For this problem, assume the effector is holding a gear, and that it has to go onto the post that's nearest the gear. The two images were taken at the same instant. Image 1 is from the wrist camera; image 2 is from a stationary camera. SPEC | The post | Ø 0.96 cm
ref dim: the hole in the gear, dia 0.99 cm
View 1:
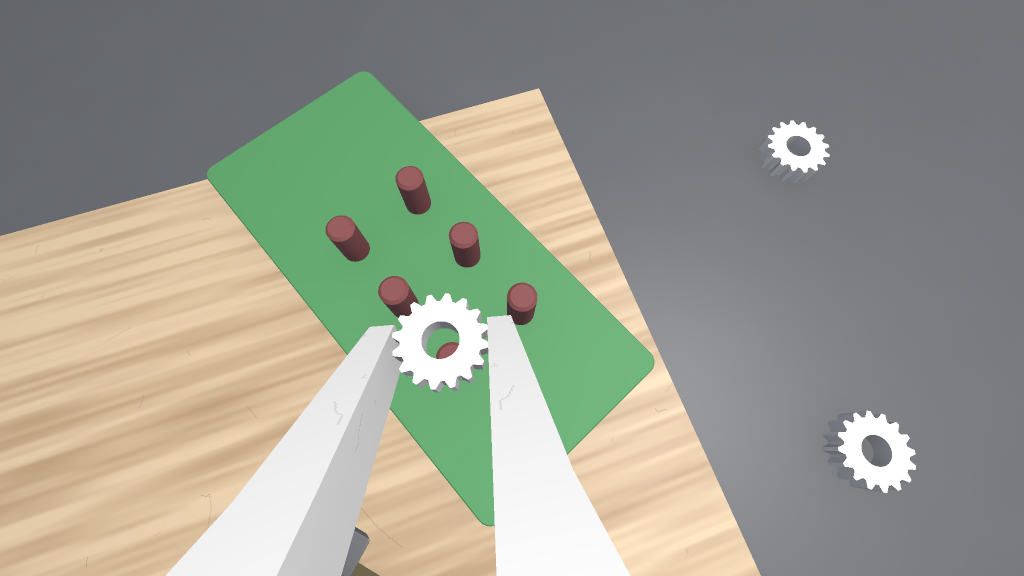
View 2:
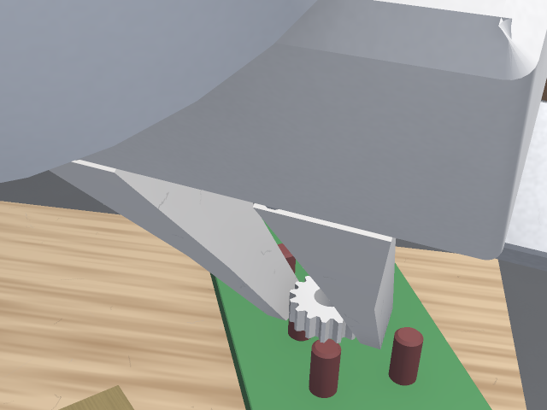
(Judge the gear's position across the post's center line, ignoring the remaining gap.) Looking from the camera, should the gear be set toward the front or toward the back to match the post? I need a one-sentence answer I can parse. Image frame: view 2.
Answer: It should be set toward the front.
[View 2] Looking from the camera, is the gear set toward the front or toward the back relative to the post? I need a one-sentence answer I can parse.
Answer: It is set toward the back.
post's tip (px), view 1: (451, 357)
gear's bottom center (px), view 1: (444, 345)
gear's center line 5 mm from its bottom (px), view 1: (441, 342)
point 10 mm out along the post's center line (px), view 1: (447, 350)
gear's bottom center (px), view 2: (328, 316)
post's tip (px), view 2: (326, 346)
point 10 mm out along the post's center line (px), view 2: (328, 321)
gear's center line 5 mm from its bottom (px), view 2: (329, 303)
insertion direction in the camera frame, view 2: [-0.03, 0.86, 0.50]
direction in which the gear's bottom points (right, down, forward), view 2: [-0.03, 0.86, 0.50]
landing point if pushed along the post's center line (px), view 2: (326, 343)
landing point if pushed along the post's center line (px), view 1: (449, 353)
